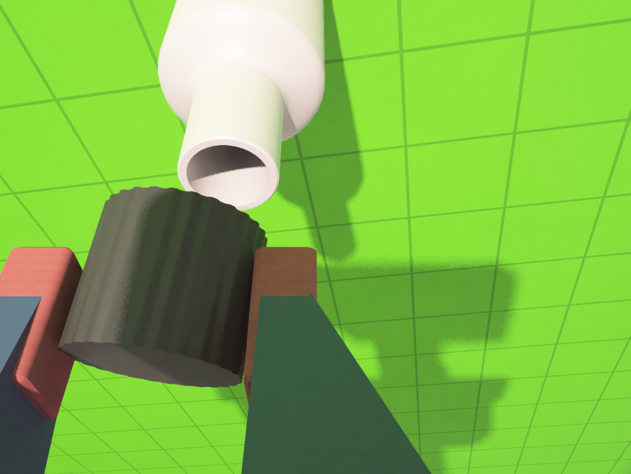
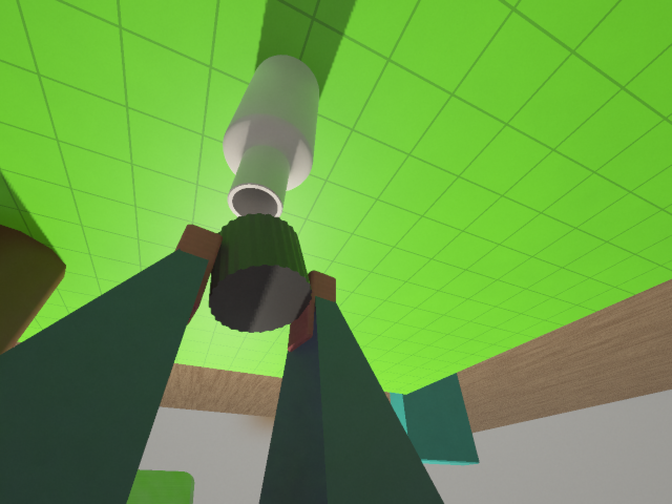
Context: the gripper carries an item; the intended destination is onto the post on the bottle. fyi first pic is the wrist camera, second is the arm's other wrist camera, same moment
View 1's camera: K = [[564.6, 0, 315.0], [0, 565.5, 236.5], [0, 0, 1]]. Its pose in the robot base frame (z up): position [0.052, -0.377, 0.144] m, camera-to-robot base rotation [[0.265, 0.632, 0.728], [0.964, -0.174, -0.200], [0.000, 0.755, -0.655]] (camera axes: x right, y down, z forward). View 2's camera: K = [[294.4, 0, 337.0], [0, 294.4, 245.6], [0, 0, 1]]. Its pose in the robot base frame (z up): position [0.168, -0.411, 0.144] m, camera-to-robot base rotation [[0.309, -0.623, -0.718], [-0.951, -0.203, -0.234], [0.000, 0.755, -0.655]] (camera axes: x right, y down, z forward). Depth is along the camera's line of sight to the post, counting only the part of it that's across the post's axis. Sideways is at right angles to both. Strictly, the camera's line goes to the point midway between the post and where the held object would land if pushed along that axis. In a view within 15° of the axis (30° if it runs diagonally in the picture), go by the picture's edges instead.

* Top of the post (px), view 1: (228, 177)
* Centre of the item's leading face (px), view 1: (187, 228)
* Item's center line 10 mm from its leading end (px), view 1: (170, 296)
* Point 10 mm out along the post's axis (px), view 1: (221, 225)
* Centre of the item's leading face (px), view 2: (258, 247)
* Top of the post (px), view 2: (255, 205)
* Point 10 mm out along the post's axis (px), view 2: (248, 230)
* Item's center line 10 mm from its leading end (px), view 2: (260, 273)
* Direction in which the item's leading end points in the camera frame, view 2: [-0.25, -0.62, 0.74]
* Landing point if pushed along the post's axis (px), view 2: (265, 216)
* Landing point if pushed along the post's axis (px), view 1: (199, 166)

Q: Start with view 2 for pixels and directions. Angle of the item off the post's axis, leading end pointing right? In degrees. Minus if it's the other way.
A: -10

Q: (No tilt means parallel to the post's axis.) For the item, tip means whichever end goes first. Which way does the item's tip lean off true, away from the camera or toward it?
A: Away

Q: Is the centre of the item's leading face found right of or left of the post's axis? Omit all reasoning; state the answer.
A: Right

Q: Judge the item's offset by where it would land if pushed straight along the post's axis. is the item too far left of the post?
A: no

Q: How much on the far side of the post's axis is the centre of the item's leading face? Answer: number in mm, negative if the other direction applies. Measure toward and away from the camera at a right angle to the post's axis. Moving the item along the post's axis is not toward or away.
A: 3.0

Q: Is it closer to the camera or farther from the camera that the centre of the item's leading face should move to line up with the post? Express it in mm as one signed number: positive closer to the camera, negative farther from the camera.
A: 3.0

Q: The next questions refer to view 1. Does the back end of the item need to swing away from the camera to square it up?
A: No

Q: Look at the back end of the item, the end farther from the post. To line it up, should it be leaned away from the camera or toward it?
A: Toward it
